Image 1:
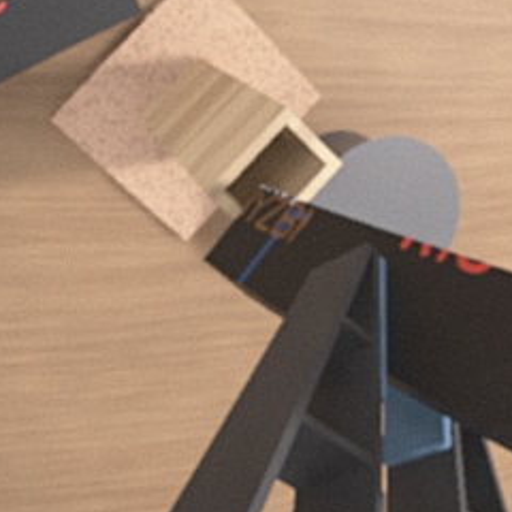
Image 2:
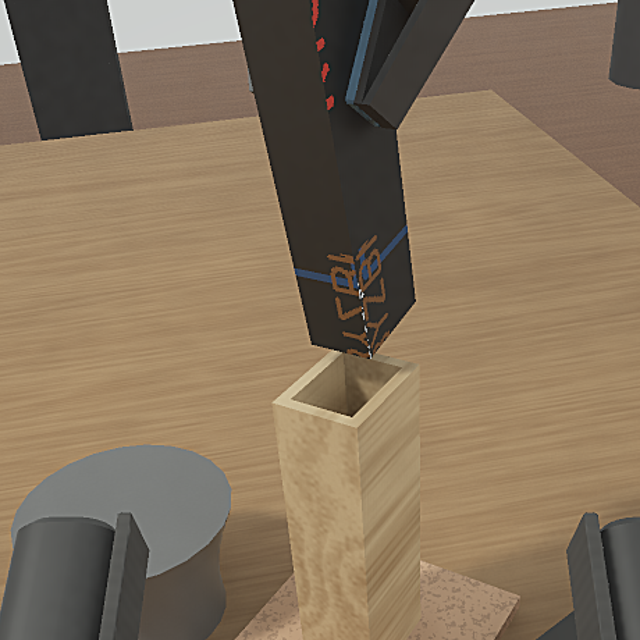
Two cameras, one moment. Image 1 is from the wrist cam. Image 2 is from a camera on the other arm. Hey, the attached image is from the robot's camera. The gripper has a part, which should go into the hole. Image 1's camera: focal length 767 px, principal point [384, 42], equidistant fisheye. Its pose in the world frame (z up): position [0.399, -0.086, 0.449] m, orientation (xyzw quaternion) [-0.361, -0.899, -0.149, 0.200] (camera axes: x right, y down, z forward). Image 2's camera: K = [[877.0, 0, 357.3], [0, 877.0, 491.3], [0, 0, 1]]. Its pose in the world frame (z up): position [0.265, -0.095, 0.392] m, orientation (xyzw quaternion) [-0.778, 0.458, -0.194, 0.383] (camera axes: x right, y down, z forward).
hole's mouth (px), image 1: [275, 178]
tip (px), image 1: [254, 241]
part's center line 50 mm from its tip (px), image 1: [391, 309]
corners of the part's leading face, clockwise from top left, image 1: [261, 185], [303, 224], [248, 296], [202, 259]
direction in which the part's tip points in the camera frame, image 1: [-0.58, 0.00, 0.82]
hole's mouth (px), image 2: [347, 383]
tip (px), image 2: [364, 322]
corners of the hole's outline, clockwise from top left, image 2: [290, 399], [343, 352], [402, 367], [352, 417]
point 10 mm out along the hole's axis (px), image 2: [344, 339]
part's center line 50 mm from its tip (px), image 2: [324, 85]
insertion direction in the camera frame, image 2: [0.05, 0.77, 0.63]
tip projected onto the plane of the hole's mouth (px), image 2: [365, 349]
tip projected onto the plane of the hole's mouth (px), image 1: [245, 231]
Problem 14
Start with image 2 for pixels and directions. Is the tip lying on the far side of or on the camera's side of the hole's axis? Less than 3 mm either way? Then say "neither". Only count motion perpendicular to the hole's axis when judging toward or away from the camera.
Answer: far side
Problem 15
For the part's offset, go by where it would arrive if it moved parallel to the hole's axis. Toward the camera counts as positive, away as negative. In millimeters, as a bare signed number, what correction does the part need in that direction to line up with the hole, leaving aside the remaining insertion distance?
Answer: 13.1
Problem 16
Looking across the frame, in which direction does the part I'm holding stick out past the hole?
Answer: To the right.
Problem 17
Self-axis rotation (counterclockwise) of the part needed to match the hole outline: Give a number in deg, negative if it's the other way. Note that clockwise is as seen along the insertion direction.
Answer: 0.0
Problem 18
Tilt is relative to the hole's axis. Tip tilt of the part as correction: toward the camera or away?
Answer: As correction, the tip should be tilted 8.2° toward the camera.
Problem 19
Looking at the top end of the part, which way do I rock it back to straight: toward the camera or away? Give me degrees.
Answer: Away from the camera, 8.2°
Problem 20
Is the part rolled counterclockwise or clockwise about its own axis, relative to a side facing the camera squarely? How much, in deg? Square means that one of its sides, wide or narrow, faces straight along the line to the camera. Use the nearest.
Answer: clockwise, 35.2°
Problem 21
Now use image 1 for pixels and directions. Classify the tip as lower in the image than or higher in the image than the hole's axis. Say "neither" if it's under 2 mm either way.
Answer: lower
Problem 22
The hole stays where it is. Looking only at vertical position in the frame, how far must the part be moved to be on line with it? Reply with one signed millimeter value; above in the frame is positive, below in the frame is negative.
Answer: +11.5 mm
